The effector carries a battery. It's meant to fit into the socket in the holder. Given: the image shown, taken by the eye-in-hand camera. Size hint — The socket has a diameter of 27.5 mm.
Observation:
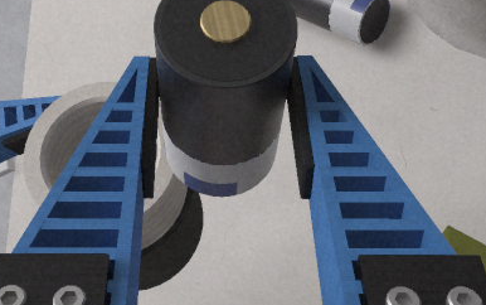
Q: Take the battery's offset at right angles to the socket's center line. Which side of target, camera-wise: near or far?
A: Near.
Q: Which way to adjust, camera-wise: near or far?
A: Far.
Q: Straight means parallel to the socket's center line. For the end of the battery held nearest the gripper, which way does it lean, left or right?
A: right
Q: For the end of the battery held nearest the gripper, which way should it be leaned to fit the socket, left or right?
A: left
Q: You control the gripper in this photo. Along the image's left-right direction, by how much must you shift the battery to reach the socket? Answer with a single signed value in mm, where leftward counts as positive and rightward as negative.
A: +27.3 mm
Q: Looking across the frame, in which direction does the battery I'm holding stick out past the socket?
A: To the right.
